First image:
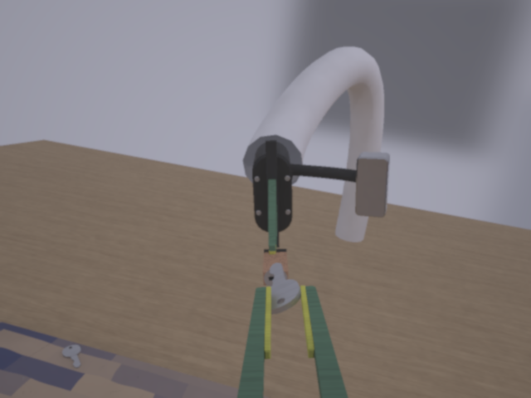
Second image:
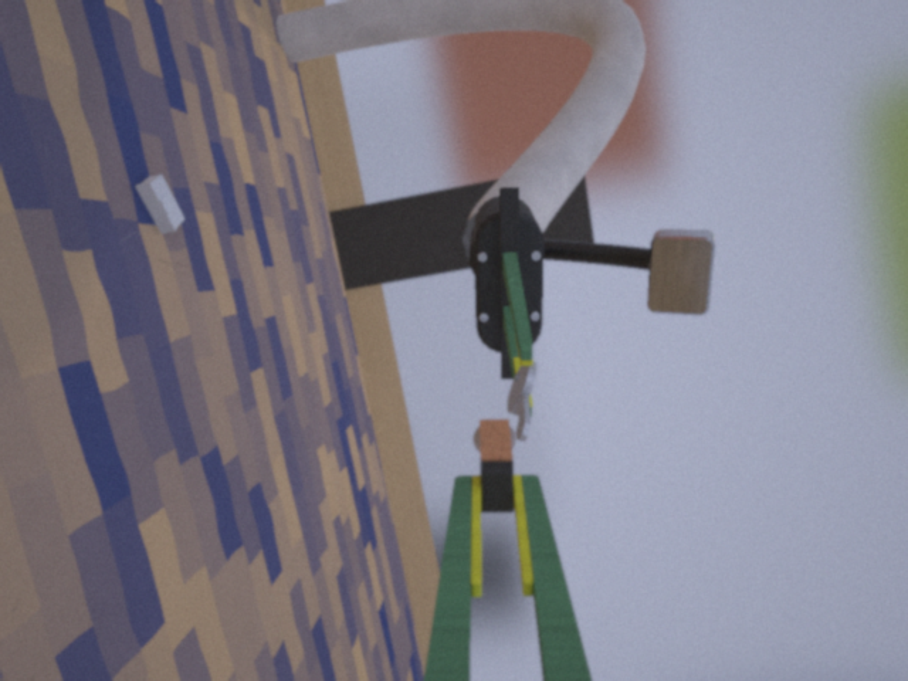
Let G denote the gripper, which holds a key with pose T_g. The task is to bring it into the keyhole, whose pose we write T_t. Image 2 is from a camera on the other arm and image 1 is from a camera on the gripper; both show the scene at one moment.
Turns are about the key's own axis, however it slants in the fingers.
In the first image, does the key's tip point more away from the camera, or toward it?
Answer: Away
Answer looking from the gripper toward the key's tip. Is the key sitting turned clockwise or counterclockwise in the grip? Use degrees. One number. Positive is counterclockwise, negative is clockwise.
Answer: 23
